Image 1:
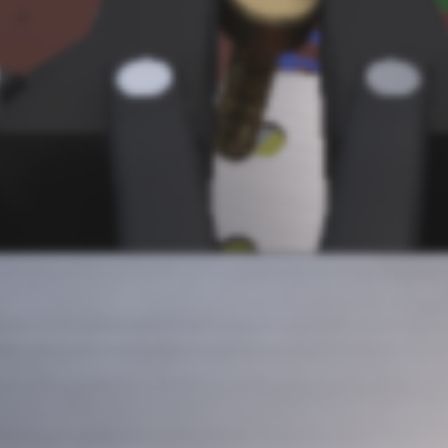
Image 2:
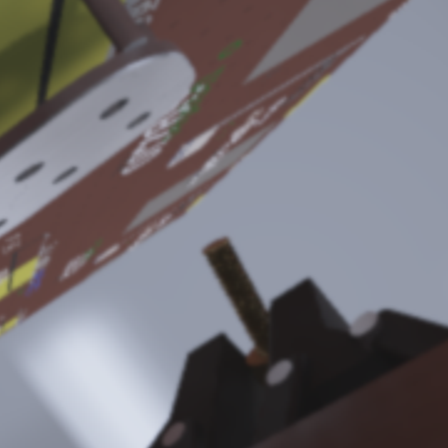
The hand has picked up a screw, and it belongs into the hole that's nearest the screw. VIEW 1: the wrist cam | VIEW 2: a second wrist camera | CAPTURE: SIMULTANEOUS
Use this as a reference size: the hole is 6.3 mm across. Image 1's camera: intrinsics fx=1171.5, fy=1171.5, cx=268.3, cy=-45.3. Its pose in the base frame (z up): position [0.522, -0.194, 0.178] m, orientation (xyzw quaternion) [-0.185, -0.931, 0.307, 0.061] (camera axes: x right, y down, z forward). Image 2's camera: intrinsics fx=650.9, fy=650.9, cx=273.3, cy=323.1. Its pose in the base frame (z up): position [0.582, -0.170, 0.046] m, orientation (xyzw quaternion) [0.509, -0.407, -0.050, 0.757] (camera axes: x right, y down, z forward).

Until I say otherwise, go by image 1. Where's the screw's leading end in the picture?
(232, 144)

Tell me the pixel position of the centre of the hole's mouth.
(237, 254)

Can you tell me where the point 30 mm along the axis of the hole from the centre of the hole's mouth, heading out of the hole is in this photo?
(232, 160)

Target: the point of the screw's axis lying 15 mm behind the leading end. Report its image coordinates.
(252, 67)

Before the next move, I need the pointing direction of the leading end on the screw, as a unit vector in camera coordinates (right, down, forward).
[-0.17, 0.71, 0.68]

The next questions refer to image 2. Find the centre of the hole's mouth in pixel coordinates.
(114, 108)

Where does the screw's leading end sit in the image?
(214, 244)

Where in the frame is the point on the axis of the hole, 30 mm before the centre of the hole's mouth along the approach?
(213, 250)

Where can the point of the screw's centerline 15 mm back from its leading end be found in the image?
(251, 311)

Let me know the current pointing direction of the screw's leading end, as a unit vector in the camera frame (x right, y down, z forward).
[-0.44, -0.82, -0.36]

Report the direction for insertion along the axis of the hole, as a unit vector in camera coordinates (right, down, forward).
[-0.57, -0.81, -0.15]

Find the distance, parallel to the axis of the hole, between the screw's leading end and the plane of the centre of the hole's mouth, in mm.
29.1 mm

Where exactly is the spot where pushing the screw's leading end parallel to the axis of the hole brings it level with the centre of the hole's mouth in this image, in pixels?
(120, 108)

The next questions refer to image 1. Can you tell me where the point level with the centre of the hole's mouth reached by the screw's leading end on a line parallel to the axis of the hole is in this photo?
(237, 237)

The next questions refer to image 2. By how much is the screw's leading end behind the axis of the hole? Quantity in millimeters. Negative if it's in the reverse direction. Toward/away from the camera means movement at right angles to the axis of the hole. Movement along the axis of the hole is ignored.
2.4

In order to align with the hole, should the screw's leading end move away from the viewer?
no

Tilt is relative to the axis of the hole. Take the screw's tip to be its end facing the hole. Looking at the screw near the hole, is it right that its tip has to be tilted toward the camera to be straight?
No

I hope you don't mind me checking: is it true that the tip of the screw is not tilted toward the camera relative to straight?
No

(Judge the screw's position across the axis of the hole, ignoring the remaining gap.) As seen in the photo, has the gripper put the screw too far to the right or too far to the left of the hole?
It has put it too far to the right.

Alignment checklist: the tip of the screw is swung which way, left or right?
right

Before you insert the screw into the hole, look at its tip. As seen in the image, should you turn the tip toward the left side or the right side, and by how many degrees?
The left side, 6 degrees

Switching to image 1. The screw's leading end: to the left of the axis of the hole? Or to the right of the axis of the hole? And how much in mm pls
right, 0.2 mm

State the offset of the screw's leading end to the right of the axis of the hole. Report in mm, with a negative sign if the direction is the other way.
0.2

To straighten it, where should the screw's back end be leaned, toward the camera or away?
It should be leaned toward the camera.

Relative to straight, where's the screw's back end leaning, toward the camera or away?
It's leaning away from the camera.
